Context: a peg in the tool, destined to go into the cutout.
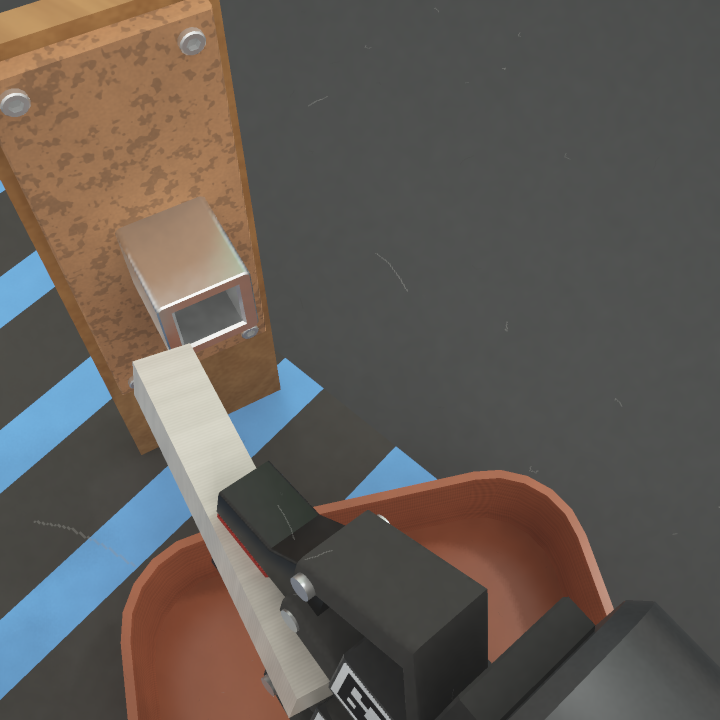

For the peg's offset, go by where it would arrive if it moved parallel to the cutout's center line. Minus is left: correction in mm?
14.7 mm
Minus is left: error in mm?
-14.7 mm
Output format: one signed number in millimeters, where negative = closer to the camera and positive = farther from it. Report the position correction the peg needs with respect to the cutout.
1.2
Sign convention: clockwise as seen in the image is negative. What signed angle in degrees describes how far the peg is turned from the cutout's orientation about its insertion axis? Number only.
-11
